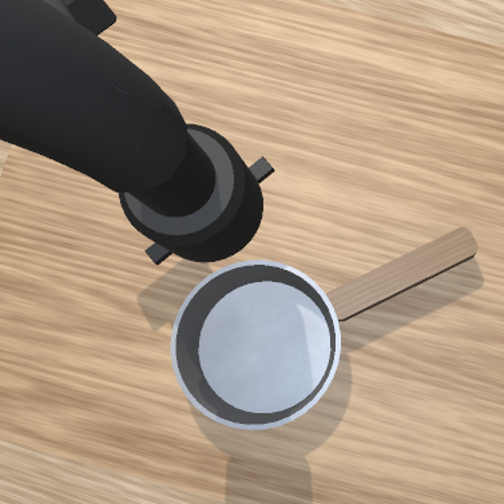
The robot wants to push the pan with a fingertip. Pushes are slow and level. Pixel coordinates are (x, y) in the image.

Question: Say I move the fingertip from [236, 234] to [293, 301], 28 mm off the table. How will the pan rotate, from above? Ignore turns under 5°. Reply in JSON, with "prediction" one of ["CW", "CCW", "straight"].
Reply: {"prediction": "CW"}
